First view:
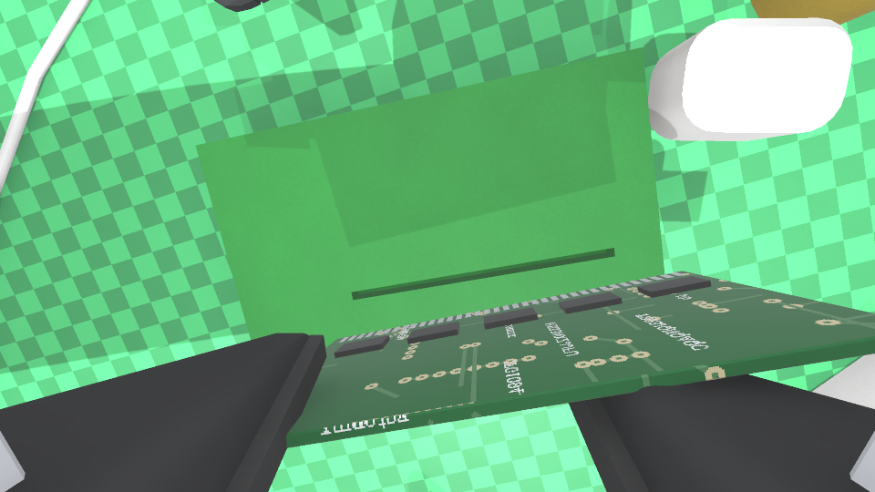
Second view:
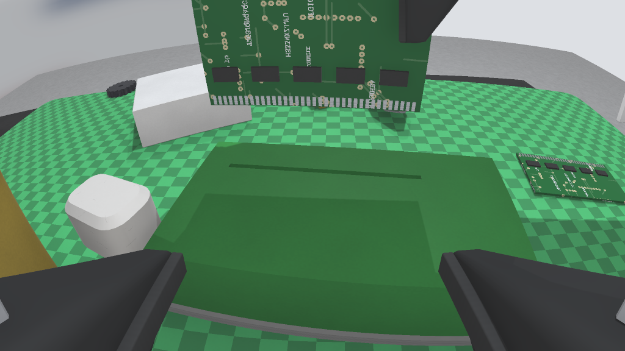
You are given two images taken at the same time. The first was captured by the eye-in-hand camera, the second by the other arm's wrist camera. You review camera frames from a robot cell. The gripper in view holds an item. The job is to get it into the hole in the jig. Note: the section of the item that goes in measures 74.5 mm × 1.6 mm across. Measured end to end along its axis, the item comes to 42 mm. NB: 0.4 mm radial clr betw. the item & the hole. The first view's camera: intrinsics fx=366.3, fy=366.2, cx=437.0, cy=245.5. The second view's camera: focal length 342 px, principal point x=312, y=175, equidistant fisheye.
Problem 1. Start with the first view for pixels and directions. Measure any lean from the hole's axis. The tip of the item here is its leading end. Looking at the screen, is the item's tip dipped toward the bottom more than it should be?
Yes
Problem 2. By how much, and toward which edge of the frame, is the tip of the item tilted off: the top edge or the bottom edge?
6° toward the bottom edge
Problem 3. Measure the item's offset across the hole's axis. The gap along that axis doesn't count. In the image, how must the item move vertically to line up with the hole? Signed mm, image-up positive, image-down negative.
+1.2 mm
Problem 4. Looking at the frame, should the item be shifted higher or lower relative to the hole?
Higher
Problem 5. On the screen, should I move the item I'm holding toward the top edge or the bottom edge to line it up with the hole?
top
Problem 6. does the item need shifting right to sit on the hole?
no
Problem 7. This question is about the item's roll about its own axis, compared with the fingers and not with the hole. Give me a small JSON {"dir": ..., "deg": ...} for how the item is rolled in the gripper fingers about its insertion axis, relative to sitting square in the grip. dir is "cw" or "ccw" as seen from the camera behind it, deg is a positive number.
{"dir": "ccw", "deg": 13}
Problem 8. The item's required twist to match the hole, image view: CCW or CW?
CW
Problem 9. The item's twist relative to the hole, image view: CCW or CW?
CCW
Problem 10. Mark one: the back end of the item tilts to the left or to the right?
left
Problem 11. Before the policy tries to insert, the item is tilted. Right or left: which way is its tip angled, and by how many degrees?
Right, 3 degrees
